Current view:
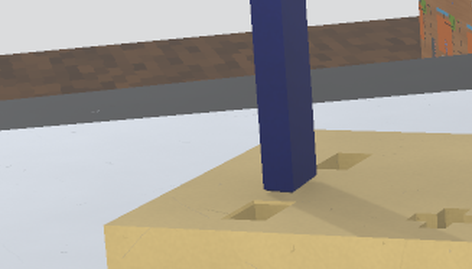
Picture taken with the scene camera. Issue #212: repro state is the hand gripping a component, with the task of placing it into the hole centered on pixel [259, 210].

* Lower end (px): (290, 184)
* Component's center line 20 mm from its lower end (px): (283, 83)
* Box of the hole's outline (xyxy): [224, 201, 292, 219]
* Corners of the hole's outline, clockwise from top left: (224, 218), (254, 201), (292, 202), (263, 219)
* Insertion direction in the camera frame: [0.04, 0.98, 0.20]
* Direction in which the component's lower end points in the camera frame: [0.02, 0.96, 0.27]
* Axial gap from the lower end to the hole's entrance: 0.5 mm
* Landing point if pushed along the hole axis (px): (290, 186)
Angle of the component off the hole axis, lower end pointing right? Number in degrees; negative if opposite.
0
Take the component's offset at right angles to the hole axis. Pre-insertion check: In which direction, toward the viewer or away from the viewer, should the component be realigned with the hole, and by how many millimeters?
Toward the viewer, 15.7 mm
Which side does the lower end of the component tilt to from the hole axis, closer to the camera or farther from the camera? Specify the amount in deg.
4° farther
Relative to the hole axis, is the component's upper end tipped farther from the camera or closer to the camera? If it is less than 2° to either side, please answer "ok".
Closer
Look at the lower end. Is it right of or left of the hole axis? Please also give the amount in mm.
6.2 mm right
